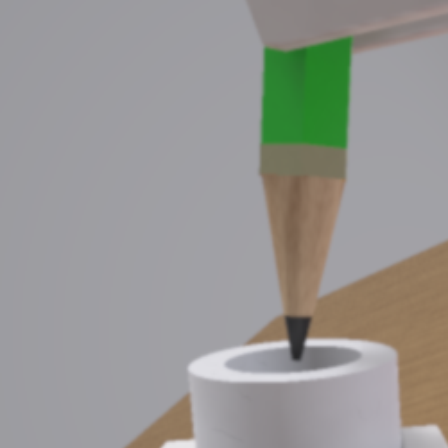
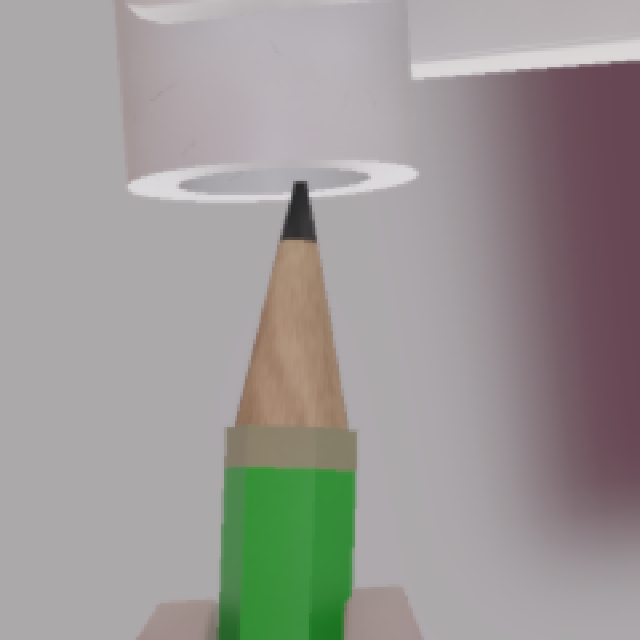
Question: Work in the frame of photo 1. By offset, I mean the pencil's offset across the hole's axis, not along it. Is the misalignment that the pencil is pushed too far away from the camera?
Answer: No

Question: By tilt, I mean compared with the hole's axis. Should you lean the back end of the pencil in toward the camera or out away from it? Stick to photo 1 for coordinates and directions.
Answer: toward

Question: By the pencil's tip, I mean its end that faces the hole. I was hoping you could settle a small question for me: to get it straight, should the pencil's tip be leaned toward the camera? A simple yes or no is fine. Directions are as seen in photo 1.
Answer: No

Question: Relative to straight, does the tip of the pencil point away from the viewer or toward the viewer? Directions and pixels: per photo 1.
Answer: toward

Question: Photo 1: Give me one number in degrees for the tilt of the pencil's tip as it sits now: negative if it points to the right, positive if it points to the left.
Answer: +6°

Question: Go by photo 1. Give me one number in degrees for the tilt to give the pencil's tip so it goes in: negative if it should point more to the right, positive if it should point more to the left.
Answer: -6°

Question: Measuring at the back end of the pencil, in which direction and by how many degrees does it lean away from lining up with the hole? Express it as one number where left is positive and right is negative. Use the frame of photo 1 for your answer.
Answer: -6°
